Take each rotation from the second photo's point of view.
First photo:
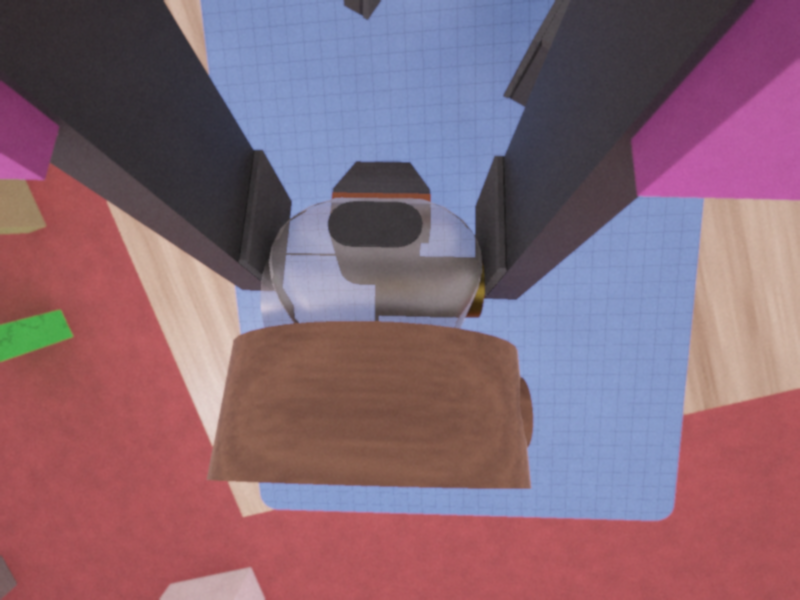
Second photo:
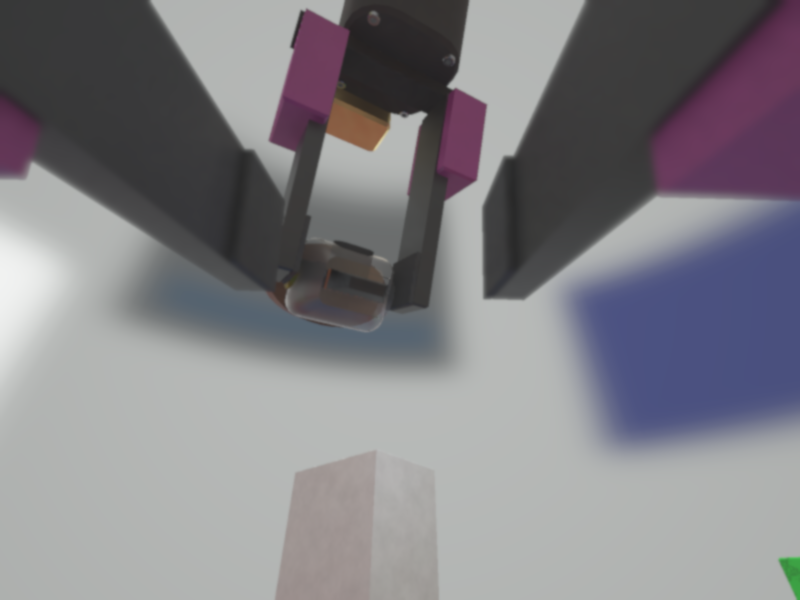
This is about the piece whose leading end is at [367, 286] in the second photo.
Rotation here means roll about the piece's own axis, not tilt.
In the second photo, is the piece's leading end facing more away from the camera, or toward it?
Toward
